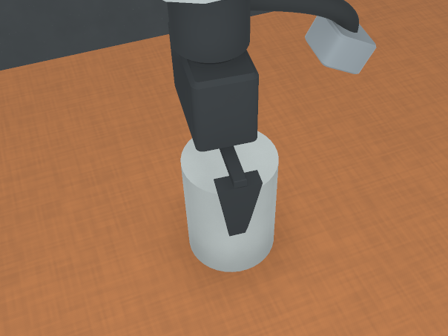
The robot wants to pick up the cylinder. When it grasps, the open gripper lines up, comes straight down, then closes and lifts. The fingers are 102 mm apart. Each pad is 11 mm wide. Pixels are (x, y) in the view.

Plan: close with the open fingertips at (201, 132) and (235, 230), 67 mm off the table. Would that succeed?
Yes
